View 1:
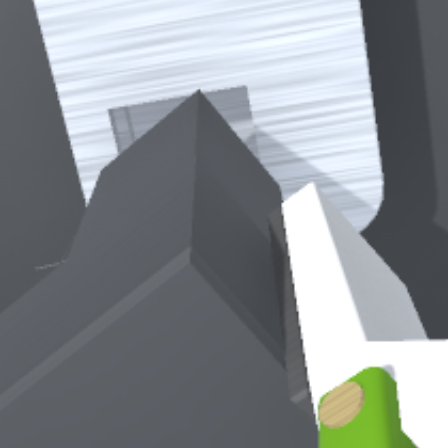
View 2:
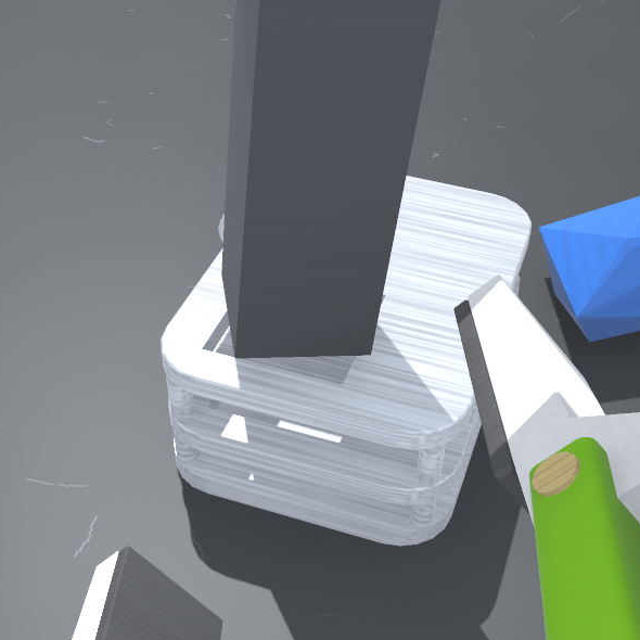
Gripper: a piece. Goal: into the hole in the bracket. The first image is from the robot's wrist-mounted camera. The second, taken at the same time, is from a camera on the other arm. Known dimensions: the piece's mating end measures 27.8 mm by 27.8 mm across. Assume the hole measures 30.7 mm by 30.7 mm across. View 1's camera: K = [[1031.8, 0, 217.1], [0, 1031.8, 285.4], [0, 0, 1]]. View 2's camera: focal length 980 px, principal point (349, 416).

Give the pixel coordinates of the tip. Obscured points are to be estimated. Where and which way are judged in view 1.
(190, 178)

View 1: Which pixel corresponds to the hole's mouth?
(190, 164)

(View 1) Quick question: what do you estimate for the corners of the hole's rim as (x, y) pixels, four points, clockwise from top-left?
(107, 109), (246, 85), (270, 217), (138, 237)

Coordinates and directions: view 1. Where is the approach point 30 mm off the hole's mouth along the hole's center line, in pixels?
(176, 213)

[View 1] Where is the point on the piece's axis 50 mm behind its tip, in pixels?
(185, 255)

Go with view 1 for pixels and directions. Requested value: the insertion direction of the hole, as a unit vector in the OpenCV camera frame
[0.07, -0.43, 0.90]

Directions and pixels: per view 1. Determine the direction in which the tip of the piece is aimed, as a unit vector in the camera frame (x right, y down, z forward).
[0.00, -0.37, 0.93]

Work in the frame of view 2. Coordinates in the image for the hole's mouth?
(296, 321)

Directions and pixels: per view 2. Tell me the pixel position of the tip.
(293, 313)

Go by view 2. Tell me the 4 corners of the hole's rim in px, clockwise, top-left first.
(257, 264), (385, 295), (342, 384), (201, 349)

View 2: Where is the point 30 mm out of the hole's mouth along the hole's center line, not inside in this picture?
(296, 202)

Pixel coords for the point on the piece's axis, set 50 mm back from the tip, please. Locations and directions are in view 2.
(320, 90)

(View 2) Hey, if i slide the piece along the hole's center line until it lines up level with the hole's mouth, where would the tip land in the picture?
(293, 326)

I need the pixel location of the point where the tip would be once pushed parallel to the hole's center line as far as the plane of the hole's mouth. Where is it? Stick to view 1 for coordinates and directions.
(192, 172)

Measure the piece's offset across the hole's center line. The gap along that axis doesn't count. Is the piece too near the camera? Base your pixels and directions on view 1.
No

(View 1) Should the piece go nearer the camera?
Yes

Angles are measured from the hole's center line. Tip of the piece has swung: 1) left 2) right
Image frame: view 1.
1

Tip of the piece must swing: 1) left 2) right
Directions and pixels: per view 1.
2

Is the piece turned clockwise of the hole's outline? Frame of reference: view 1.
No.

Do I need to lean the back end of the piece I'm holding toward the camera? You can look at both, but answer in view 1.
No.

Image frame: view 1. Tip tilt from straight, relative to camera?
5° away from the camera.

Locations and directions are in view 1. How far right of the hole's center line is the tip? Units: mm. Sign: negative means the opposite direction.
+0.9

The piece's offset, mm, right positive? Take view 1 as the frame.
0.9 mm
